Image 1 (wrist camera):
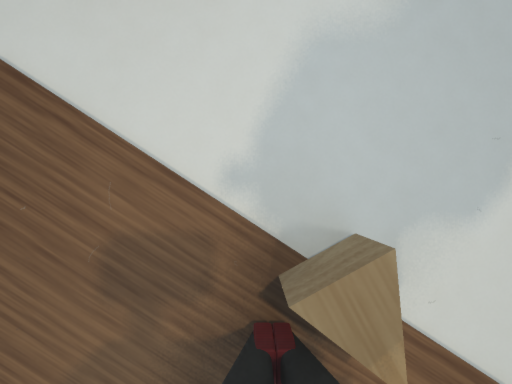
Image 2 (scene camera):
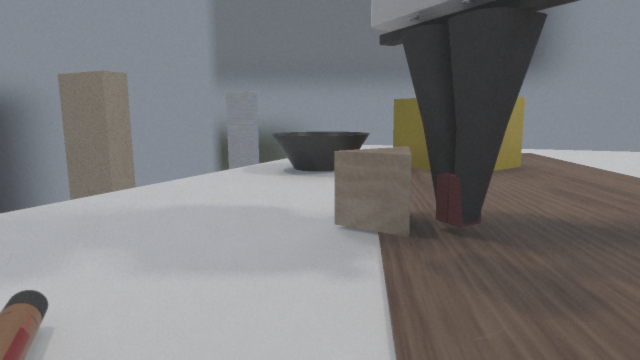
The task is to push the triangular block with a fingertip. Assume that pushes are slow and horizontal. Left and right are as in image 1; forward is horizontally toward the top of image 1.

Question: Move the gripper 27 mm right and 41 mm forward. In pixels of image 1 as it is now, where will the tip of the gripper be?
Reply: (329, 248)

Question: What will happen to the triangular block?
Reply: It slides, and turns clockwise by about 50° (seen from above).

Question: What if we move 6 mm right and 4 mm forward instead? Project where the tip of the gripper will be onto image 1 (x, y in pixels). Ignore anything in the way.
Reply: (285, 330)

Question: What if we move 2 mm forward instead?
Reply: (271, 335)

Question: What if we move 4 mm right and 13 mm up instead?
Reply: (283, 354)
